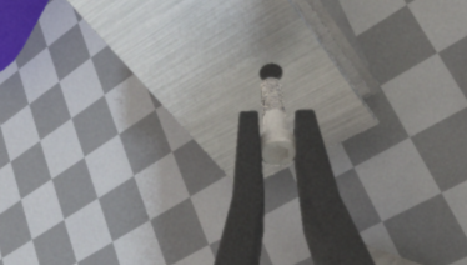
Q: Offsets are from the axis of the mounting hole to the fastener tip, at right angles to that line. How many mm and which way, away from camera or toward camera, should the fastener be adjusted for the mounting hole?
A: 1 mm away from the camera.
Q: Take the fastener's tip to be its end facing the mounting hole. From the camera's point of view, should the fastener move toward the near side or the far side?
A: Toward the far side.
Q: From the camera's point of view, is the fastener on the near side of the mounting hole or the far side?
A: The near side.
